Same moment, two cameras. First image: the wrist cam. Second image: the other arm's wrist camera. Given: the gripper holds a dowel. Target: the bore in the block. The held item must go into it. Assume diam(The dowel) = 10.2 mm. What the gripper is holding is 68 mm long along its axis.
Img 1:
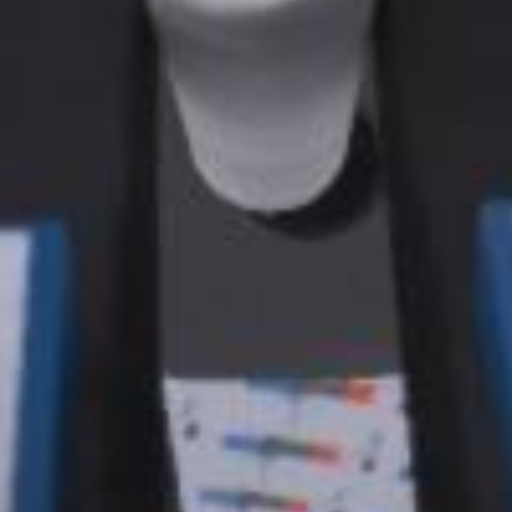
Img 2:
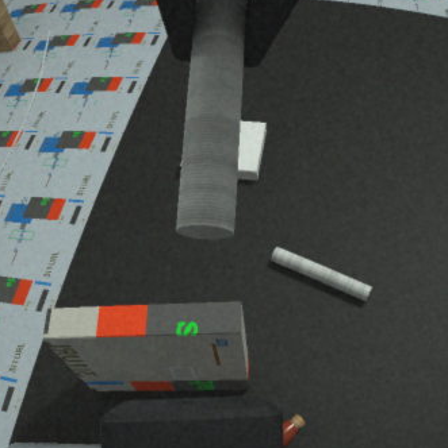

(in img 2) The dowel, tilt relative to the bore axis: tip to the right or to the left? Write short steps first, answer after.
Tip at [205, 232]
30 mm back along its center line: [215, 82]
If it were straight, that would be at [198, 82]
The difference has a component of 17.3 px to the right
At about 5.29 px/mm, that's 17.3 / 5.29 = 3.3 mm
Its rear end leans asin(3.3 / 30) = 6° that way, so its tip points to the left
=> left

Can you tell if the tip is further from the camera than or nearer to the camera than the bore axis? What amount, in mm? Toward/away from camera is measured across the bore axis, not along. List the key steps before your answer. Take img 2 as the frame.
Tip at [205, 232], bore at [210, 401]
Gap along the axis ≈ 29.5 mm
Pushed straight in, it lands at [212, 402]
Its miss has a component of 1.2 px nearer to the camera
Scale that way ≈ 0.47 px/mm
Offset = 1.2 / 0.47 = 2.6 mm
=> nearer, 2.6 mm

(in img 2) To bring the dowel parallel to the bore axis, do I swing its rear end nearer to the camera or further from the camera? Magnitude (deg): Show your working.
Tip at [205, 232]
30 mm back along its center line: [215, 82]
If it were straight, that would be at [198, 82]
The difference has a component of 0.4 px further from the camera
At about 2.49 px/mm, that's 0.4 / 2.49 = 0.2 mm
Its rear end leans asin(0.2 / 30) = 0° that way
=> 0°
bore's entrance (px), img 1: [309, 159]
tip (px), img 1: [268, 135]
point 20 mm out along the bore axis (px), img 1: [281, 119]
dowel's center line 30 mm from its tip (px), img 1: [264, 44]
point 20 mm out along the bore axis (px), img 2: [205, 288]
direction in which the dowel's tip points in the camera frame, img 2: [-0.07, 1.00, -0.05]
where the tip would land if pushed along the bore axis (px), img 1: [312, 191]
